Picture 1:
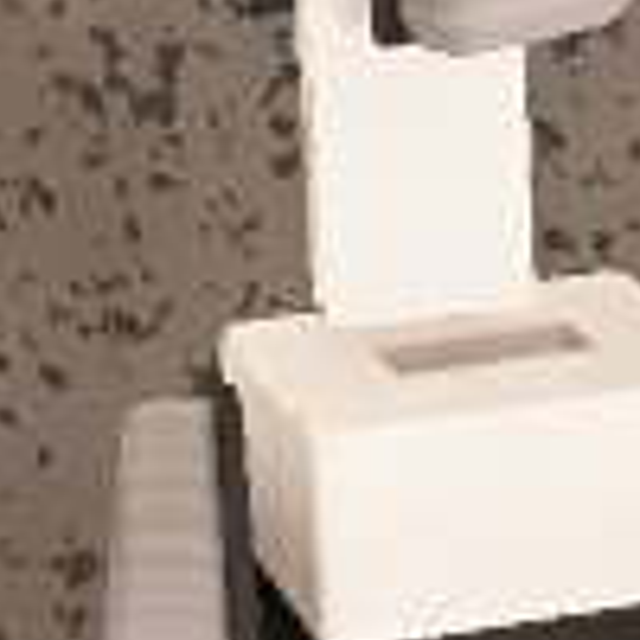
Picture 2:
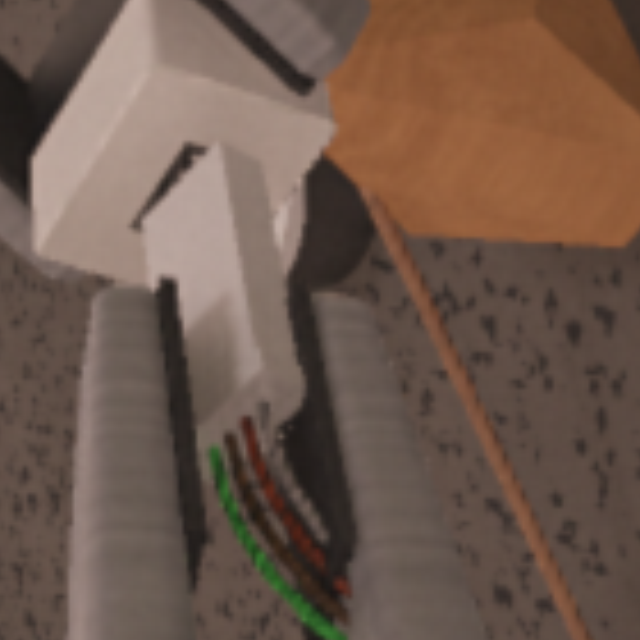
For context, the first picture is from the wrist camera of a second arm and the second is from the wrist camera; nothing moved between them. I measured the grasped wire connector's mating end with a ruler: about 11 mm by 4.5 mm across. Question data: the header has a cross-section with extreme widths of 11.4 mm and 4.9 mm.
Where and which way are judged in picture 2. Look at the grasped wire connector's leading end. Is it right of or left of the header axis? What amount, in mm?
2 mm right
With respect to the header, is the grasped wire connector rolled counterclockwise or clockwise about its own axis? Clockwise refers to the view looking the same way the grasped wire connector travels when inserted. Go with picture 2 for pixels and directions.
Clockwise
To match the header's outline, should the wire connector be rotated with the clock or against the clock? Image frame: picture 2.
against
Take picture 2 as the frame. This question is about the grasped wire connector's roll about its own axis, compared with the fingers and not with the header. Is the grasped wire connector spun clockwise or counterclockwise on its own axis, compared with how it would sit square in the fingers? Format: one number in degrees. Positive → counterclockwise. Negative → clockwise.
-29
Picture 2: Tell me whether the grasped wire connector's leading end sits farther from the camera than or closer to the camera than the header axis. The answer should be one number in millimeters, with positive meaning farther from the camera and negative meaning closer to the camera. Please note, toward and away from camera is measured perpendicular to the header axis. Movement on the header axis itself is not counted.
-3
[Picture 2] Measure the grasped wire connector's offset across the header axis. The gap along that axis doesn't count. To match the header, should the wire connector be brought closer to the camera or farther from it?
Farther
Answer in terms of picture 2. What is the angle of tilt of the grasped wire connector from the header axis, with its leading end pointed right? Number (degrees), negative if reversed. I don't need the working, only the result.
0
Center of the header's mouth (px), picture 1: (482, 347)
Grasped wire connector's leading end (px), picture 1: (422, 307)
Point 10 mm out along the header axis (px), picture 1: (475, 169)
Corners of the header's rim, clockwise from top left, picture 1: (366, 346), (563, 318), (600, 347), (397, 377)
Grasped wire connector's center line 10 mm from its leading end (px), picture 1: (413, 127)
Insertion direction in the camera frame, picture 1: [0.07, 0.98, 0.20]
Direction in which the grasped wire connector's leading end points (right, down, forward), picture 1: [0.08, 0.98, 0.20]
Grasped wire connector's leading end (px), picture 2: (200, 189)
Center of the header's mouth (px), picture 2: (181, 193)
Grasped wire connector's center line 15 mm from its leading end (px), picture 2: (220, 317)
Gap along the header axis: 3 mm
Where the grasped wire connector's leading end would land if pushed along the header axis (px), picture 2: (197, 167)
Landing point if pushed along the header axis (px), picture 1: (424, 356)
